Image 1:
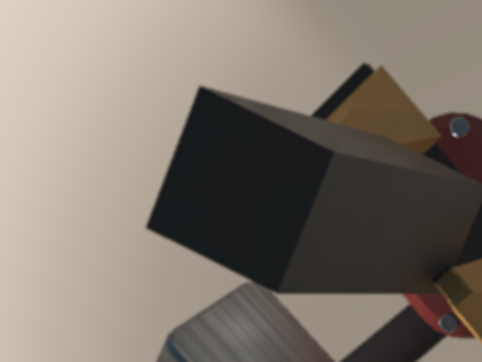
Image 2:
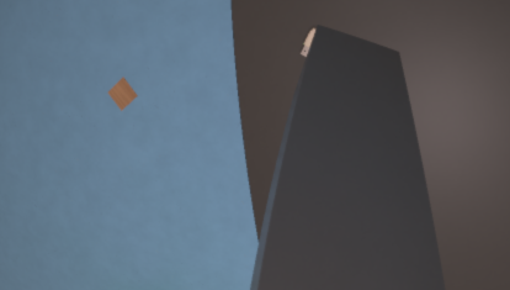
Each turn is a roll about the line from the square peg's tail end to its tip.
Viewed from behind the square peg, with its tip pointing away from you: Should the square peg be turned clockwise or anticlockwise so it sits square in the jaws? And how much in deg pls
23.4° anticlockwise

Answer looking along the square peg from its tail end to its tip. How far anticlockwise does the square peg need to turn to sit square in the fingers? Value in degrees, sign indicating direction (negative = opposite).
+23.4

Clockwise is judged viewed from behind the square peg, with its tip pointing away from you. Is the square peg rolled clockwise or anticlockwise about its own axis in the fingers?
clockwise

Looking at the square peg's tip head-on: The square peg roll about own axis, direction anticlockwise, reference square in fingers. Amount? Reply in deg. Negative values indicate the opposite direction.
+23.4
